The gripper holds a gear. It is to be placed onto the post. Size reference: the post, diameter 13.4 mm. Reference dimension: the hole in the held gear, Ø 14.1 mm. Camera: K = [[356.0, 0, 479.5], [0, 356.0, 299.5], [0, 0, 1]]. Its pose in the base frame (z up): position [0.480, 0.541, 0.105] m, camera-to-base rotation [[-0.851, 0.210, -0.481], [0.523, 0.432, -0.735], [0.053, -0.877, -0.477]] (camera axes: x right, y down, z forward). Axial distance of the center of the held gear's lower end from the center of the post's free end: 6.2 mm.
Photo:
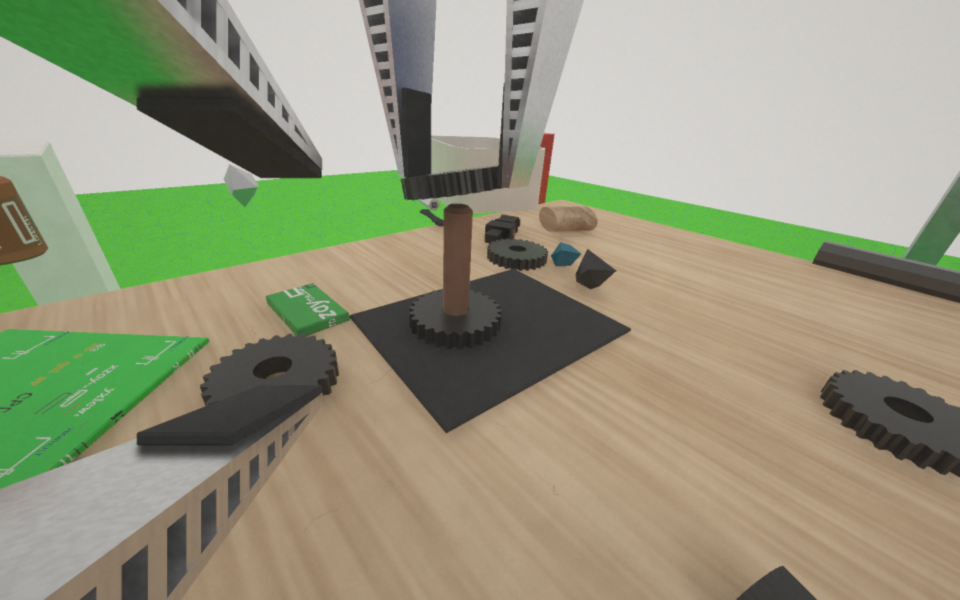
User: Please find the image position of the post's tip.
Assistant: (458, 205)

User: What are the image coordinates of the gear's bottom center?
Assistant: (458, 191)

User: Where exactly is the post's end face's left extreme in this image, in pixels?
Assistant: (447, 205)

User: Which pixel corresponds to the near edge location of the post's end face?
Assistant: (458, 208)

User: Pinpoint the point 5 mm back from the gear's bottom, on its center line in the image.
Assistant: (456, 179)

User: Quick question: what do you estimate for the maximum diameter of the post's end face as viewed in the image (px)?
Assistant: 21 px

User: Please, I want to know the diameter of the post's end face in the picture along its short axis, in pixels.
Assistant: 5 px

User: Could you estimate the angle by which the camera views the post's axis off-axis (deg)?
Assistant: 76°

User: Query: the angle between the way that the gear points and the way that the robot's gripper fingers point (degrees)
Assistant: 10°

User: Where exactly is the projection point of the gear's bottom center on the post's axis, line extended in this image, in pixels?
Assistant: (458, 191)

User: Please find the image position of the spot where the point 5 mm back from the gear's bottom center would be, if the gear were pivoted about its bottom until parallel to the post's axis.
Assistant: (458, 179)

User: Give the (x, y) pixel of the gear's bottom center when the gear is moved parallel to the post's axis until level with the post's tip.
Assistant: (458, 205)

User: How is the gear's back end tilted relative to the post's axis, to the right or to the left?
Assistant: left

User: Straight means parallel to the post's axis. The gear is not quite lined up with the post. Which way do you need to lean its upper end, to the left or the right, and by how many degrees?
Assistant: To the right, 10°

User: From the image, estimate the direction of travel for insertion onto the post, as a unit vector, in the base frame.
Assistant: [0.00, 0.00, -1.00]

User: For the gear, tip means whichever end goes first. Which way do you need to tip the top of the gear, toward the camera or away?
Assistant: toward

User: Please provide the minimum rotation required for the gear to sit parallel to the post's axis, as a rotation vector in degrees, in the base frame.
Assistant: [-12, -5, 0]
